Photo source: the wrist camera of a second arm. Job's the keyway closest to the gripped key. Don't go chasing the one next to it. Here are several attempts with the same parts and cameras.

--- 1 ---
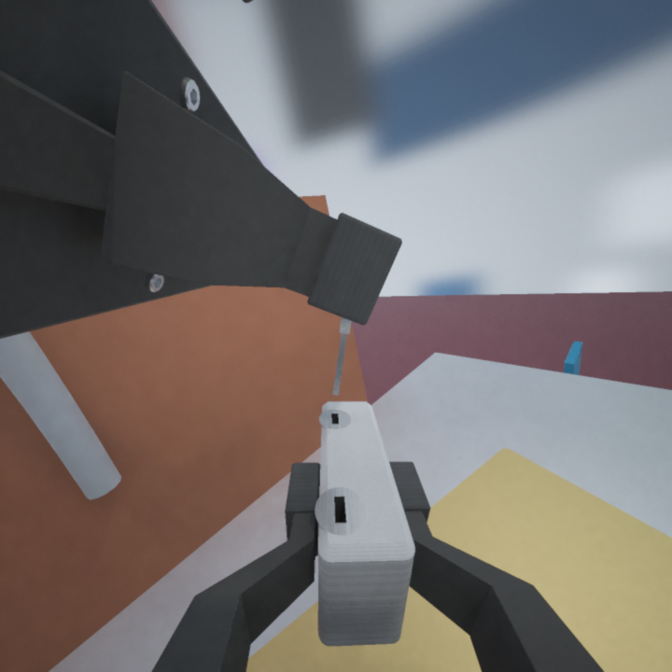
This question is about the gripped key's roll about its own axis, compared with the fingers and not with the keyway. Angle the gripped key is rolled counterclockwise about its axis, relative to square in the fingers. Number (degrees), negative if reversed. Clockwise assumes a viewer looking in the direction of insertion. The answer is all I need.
-7
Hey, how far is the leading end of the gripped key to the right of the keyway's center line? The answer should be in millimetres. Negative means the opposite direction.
0.0
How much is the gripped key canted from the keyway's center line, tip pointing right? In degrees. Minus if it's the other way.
-6
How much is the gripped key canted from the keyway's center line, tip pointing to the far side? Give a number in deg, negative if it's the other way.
1
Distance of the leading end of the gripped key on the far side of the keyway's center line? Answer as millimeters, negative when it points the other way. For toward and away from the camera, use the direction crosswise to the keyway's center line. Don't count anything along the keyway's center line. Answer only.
0.0
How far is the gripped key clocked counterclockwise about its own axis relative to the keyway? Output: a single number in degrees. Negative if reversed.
-7

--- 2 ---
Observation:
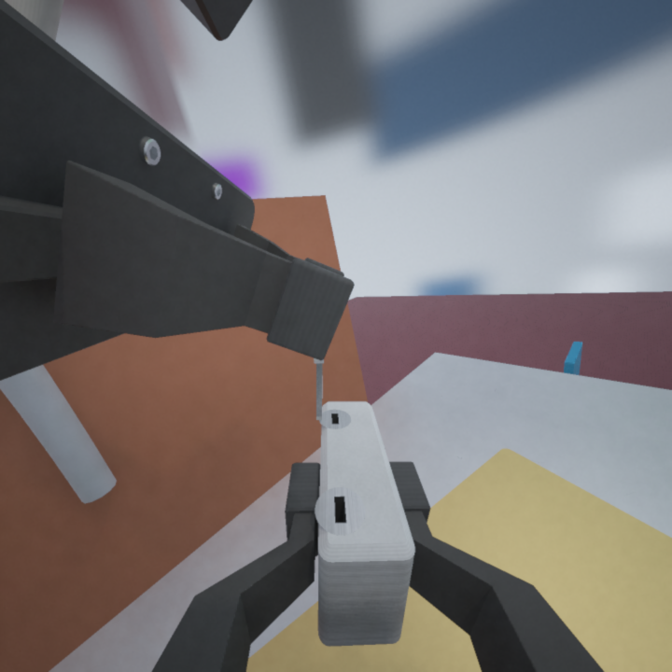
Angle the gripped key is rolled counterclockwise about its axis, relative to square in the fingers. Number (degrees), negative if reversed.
0
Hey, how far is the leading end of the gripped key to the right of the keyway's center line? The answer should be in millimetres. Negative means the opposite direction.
-5.9
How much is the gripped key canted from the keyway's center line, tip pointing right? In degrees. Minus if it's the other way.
0
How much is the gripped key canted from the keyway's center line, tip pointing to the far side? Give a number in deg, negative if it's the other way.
0
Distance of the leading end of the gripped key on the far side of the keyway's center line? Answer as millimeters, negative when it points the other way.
-0.1
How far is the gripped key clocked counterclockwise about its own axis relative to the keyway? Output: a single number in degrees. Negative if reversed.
0

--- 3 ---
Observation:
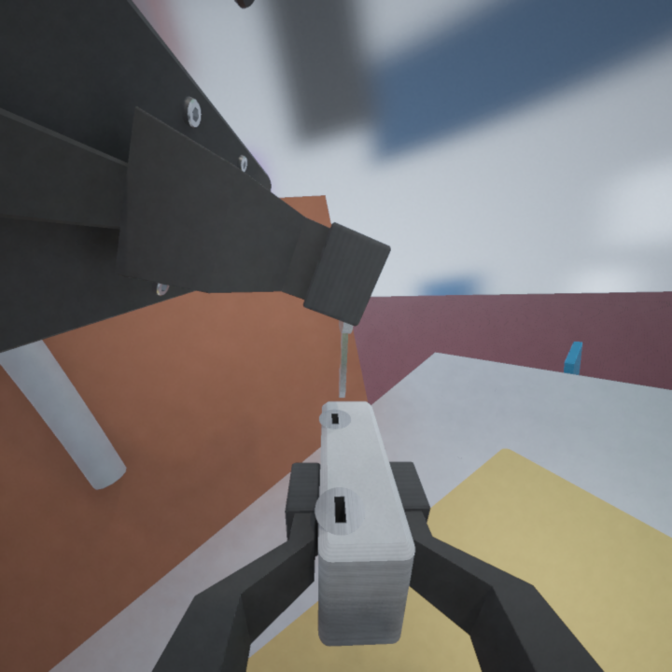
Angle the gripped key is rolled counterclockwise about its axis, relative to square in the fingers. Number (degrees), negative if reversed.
1
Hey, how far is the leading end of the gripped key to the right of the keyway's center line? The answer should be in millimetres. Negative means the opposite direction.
2.2
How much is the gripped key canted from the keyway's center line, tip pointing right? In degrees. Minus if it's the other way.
-1
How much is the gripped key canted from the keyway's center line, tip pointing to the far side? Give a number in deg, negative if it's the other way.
-5
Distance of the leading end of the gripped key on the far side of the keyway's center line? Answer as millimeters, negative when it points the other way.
0.4
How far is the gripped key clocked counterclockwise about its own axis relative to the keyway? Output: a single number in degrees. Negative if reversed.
1

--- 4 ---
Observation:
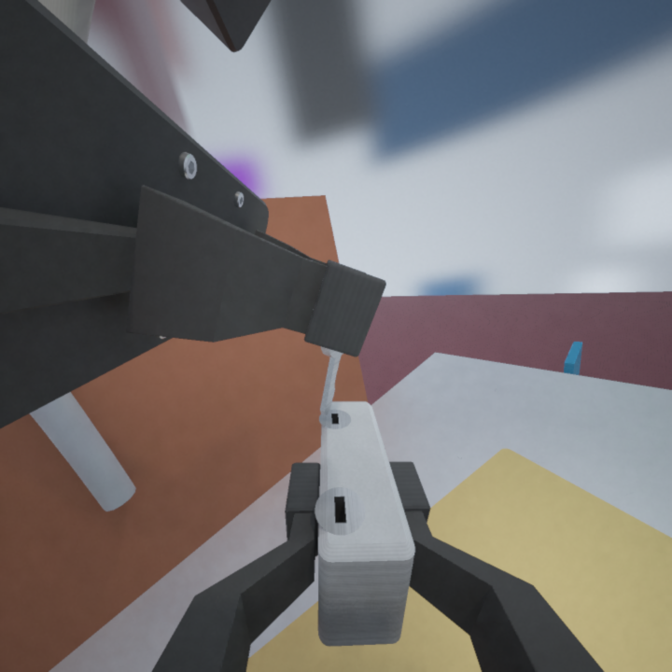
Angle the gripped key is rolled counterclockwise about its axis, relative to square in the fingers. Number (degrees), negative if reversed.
-27
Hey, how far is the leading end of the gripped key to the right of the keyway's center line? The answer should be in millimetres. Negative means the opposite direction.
-3.9
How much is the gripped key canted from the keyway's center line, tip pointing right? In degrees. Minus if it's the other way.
-9
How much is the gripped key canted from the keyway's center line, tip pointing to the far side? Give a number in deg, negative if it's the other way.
-1
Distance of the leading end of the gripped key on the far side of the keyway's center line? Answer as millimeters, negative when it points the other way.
0.7
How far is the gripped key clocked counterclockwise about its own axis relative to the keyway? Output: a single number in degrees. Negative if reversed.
-27

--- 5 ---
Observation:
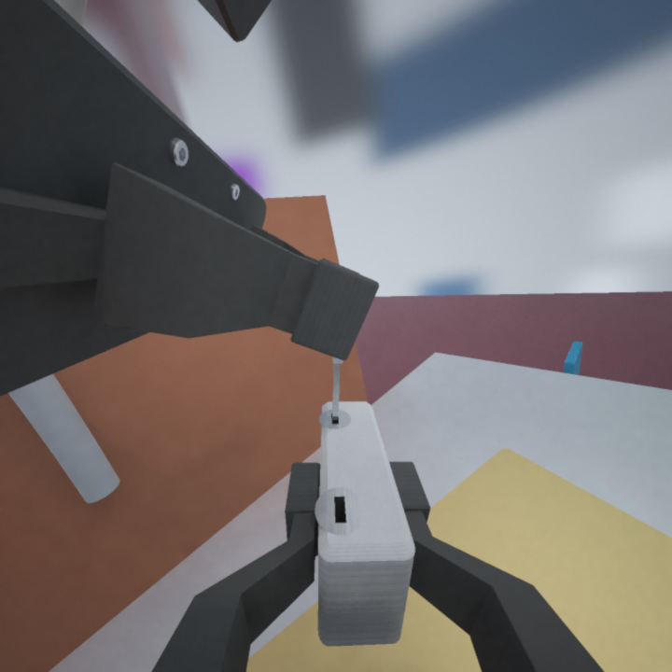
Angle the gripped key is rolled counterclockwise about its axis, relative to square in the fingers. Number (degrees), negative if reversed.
0
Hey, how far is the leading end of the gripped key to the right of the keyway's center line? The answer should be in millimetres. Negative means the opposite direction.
0.0
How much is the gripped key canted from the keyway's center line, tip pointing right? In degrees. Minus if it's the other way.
0
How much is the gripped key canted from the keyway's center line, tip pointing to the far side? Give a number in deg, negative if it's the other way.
0
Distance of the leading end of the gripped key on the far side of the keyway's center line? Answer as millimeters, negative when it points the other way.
0.0
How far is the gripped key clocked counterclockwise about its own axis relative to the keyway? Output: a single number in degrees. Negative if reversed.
0

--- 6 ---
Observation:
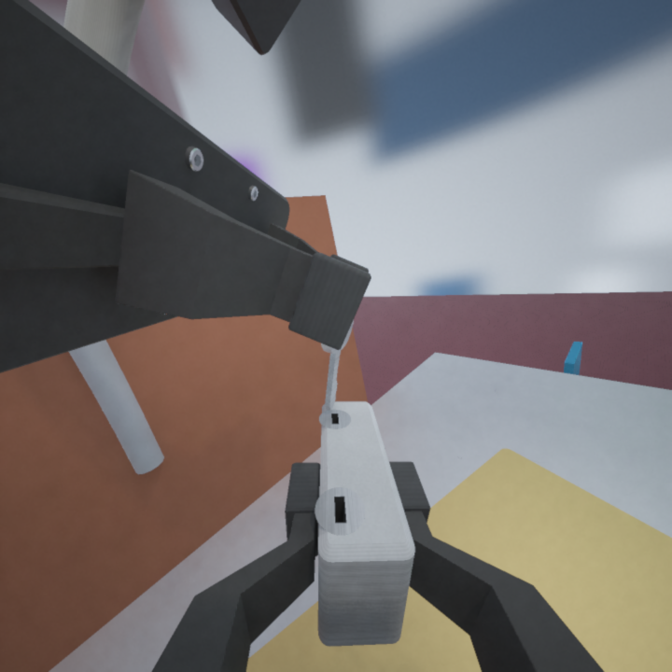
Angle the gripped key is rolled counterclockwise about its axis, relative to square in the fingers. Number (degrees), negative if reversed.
-15
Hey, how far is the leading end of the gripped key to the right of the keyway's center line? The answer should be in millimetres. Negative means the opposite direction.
-2.2
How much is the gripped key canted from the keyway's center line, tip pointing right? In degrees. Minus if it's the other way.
-5
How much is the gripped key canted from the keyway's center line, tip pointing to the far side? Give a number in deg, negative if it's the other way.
0
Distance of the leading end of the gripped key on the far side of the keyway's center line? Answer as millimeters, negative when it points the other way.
3.1
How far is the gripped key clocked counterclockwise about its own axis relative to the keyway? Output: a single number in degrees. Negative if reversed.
-23

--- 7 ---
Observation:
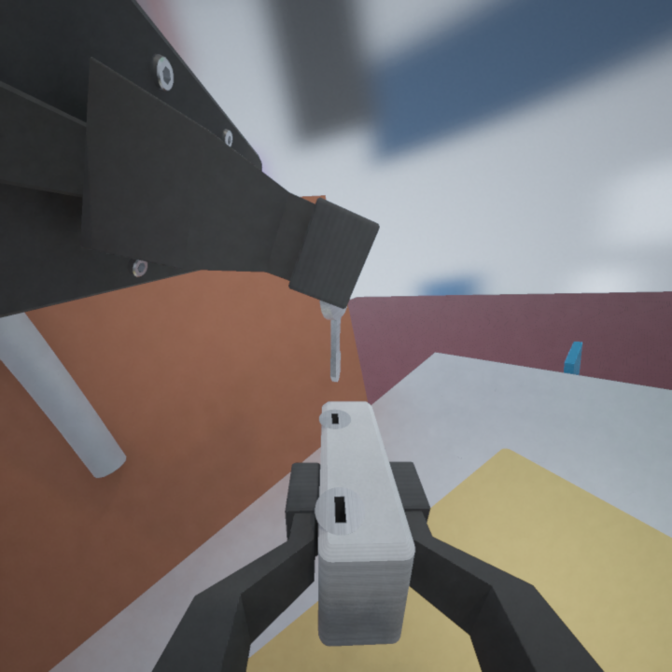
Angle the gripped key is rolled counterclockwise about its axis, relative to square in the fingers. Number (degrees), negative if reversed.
-19
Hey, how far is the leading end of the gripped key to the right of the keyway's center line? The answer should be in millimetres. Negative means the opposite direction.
-0.2
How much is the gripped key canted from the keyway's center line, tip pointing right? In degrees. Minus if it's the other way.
0
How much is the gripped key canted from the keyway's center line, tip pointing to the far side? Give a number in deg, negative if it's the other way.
2
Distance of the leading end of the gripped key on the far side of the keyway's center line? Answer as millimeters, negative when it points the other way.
3.2
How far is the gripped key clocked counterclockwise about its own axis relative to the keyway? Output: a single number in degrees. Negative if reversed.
-19

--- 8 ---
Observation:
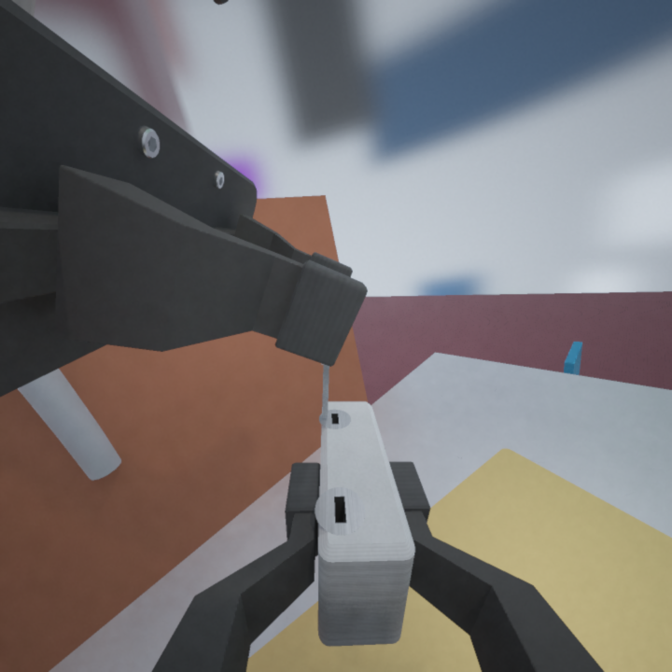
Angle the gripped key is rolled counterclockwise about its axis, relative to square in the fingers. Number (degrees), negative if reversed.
0
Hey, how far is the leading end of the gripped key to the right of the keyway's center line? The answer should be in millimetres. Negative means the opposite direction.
-3.9
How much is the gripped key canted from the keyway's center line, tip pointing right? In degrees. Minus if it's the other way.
-1
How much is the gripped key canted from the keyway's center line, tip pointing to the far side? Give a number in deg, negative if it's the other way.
4
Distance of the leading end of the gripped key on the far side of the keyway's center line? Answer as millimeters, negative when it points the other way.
0.1
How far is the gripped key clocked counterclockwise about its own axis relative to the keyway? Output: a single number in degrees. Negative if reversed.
0
